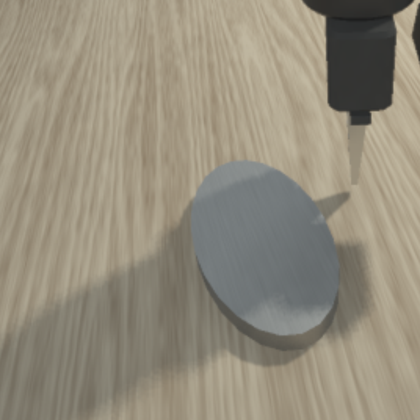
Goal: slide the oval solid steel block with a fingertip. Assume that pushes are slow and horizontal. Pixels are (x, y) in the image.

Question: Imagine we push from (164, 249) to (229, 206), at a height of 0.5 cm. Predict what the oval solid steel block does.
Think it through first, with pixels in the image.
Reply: In the image, it goes mostly right.
The center of mass is at (262, 241).
The push's line passes above the center of mass.
Pushing right, above the center of mass, turns it clockwise.
Answer: It slides, and turns clockwise by about 20° (seen from above).
